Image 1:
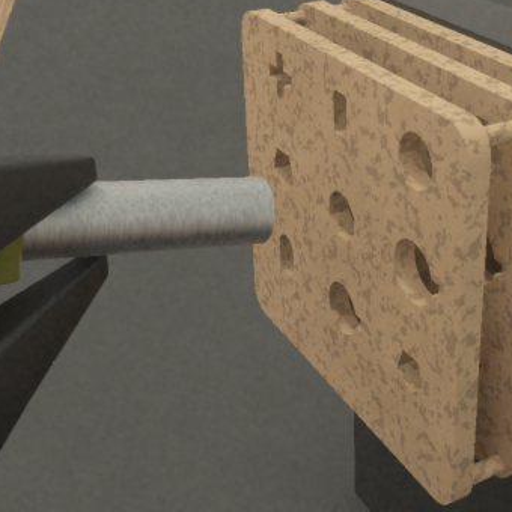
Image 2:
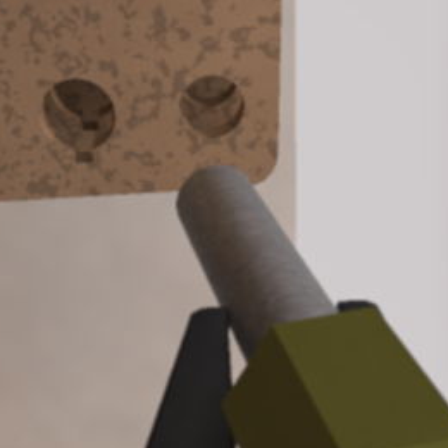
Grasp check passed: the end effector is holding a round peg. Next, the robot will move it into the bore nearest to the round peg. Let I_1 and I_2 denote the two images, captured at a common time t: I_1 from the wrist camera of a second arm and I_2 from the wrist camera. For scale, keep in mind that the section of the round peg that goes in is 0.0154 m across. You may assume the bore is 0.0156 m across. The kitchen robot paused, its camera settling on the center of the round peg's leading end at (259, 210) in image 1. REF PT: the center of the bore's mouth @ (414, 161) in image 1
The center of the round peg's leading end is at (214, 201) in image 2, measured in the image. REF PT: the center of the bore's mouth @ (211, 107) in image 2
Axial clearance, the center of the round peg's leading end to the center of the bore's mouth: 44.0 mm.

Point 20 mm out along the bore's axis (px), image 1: (346, 178)

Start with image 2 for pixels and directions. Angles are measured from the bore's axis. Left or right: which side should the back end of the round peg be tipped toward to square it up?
Left

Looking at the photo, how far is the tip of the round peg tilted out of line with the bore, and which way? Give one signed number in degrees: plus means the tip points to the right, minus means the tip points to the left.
-12°
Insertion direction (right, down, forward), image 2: [0.03, -0.59, 0.81]
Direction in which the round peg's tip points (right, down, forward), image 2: [-0.18, -0.57, 0.80]
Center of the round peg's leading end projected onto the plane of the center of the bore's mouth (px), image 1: (418, 169)
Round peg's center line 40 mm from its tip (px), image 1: (85, 219)

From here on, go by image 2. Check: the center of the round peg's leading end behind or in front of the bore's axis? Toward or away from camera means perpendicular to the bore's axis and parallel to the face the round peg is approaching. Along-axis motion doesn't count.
Behind

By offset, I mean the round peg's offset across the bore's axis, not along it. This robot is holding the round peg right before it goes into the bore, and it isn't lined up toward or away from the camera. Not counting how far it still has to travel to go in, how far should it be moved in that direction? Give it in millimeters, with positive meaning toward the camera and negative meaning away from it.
+1.6 mm
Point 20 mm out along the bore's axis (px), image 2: (215, 141)
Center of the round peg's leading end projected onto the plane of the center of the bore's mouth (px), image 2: (205, 114)

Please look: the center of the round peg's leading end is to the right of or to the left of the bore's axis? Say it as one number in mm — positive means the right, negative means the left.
-1.6

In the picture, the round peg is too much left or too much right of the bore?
Too much left
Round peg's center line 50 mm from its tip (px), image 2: (304, 359)
